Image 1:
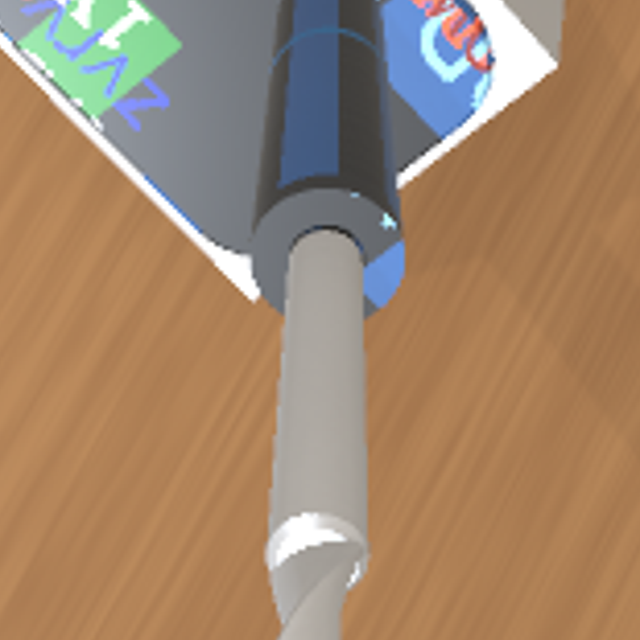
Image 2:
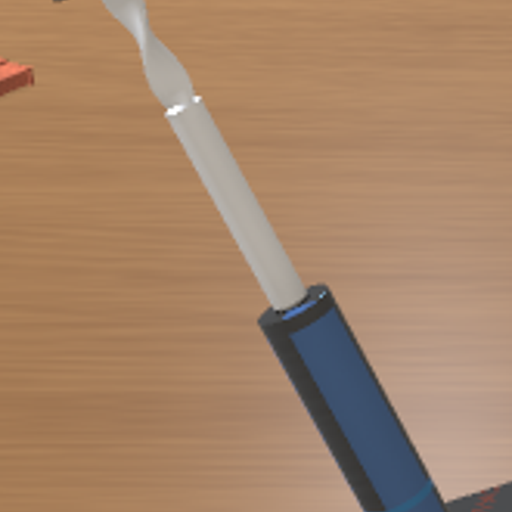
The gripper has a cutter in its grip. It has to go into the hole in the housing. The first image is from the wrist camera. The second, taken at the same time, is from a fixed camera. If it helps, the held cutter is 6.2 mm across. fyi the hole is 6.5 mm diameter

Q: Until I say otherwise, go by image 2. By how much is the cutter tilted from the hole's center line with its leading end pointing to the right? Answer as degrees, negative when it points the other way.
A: 0
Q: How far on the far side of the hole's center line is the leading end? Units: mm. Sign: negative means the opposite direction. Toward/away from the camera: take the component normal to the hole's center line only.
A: 0.1
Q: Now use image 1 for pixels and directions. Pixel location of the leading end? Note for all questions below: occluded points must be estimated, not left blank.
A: (325, 259)
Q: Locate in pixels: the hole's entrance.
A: (326, 259)
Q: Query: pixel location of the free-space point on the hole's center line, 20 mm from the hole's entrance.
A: (325, 394)
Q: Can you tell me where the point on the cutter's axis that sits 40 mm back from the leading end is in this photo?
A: (316, 592)
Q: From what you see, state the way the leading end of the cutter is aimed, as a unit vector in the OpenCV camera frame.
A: [0.03, -0.29, 0.96]
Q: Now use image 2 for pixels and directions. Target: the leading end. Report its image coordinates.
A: (292, 303)
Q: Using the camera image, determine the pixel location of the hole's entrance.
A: (292, 304)
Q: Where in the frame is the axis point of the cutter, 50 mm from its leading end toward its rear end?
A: (142, 32)
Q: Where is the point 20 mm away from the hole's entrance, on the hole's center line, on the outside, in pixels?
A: (235, 200)
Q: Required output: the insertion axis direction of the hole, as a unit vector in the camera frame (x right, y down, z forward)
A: [0.41, 0.83, 0.37]
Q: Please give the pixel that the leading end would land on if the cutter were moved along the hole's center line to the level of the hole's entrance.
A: (292, 304)
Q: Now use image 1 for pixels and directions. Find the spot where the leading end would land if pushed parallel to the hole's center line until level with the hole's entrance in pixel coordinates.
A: (325, 258)
